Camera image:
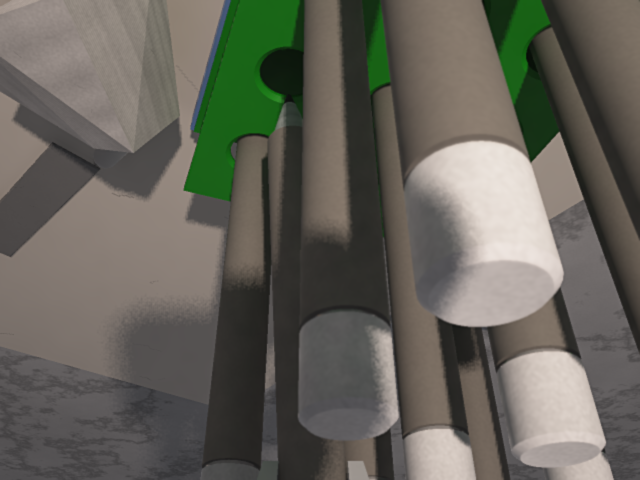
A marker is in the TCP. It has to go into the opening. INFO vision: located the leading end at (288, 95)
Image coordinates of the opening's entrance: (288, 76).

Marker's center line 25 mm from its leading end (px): (293, 163)
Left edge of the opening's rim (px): (259, 74)
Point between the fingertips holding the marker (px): (313, 473)
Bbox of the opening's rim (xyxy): [259, 51, 318, 99]
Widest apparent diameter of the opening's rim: 59 px
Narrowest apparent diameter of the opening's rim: 49 px
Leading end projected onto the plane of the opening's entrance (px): (289, 89)

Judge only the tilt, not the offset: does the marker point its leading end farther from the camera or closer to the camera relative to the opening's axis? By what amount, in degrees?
4° closer

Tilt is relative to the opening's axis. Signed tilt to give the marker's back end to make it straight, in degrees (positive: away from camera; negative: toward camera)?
-4°

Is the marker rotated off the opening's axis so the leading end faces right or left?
Left

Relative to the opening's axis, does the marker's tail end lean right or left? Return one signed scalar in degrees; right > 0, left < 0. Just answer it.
4

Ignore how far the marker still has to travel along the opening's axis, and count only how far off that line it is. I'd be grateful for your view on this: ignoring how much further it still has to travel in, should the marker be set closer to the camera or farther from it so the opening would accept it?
closer

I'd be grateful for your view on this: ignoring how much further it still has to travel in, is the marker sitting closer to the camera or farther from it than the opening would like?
farther
